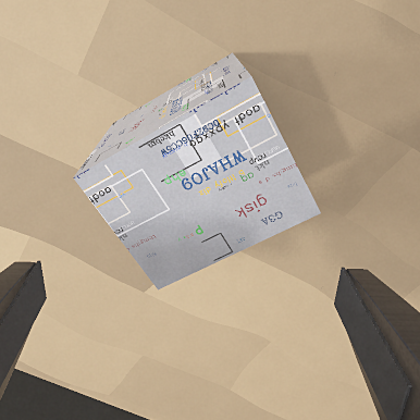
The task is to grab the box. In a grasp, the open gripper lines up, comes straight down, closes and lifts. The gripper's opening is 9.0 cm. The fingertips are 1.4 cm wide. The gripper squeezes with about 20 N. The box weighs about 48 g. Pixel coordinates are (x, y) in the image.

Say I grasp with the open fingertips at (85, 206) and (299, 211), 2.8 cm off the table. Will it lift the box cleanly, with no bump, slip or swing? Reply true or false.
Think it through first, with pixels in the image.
Way in: clear.
The fingers overlap it by 3.6 cm from their tips.
They meet a corner or a slope.
That's too steep for friction to hold.
Answer: false
